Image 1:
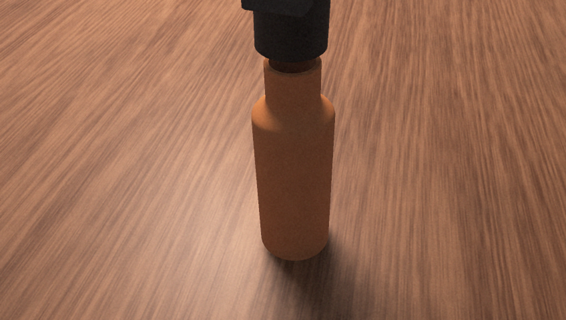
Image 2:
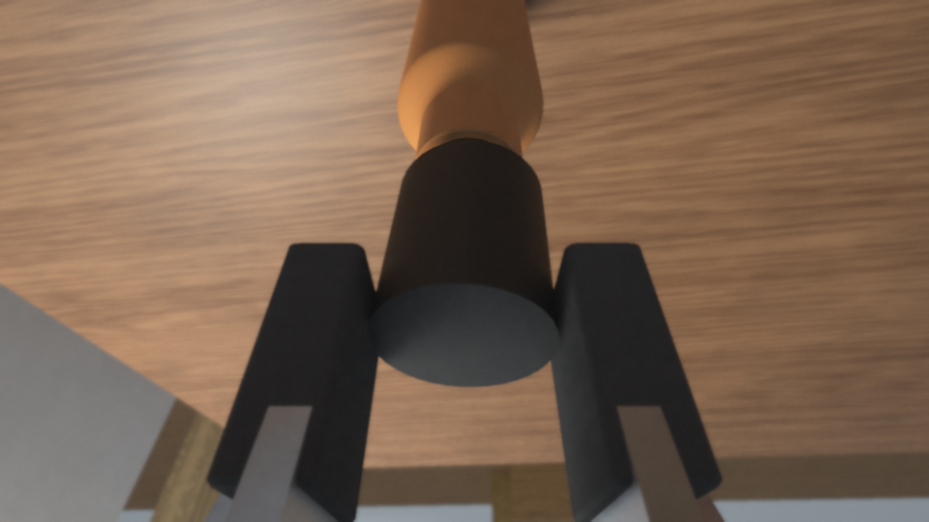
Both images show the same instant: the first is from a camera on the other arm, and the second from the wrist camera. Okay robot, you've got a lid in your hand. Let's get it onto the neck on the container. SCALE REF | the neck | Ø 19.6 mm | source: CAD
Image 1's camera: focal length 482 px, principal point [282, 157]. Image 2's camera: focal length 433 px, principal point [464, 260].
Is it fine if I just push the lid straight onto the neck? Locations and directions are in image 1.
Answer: Yes. It's lined up and straight, so slide it straight on.
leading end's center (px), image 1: [291, 44]
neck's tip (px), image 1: [292, 60]
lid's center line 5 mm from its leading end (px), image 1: [291, 30]
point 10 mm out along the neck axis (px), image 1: [292, 33]
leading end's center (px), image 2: [470, 200]
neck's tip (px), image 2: [468, 177]
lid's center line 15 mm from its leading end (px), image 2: [467, 267]
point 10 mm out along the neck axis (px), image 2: [467, 215]
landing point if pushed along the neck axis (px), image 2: [471, 178]
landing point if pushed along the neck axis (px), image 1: [291, 61]
